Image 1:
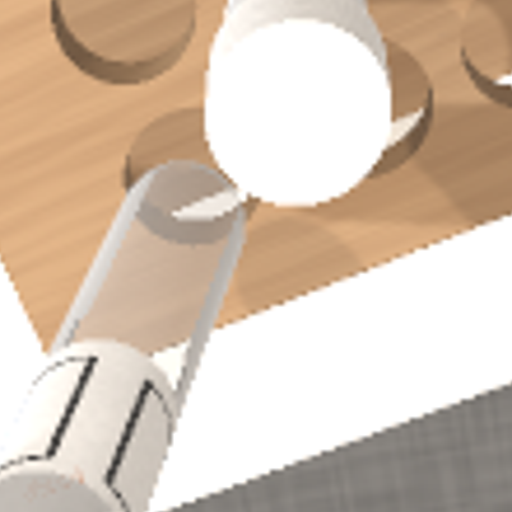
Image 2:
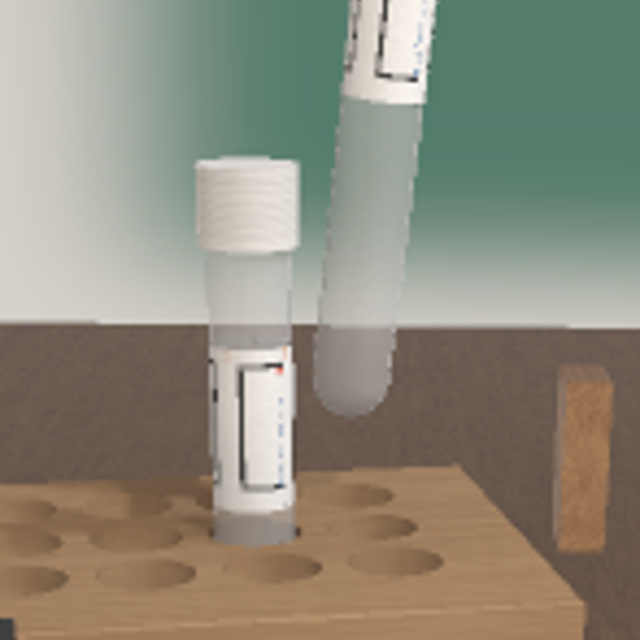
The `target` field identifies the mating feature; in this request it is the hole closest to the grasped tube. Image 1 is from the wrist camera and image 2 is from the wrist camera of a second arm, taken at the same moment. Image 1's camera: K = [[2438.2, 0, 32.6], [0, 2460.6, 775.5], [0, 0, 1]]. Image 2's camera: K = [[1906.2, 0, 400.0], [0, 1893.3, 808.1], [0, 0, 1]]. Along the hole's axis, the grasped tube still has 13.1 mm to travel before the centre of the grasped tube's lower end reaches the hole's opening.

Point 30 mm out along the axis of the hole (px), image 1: (183, 295)

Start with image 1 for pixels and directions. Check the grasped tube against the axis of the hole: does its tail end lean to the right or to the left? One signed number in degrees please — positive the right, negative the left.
-7
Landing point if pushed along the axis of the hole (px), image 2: (346, 498)
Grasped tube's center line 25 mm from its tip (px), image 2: (365, 246)
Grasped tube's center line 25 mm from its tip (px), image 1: (146, 309)
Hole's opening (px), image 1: (193, 177)
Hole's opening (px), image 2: (350, 495)

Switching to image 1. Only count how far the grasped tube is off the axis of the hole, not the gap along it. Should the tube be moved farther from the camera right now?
Yes

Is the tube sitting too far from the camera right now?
No
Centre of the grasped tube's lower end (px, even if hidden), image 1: (190, 205)
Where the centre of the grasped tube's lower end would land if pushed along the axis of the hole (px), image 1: (195, 158)
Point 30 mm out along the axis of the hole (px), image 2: (350, 298)
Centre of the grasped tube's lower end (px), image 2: (346, 414)
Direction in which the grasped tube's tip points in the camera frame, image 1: [0.20, -0.53, 0.82]
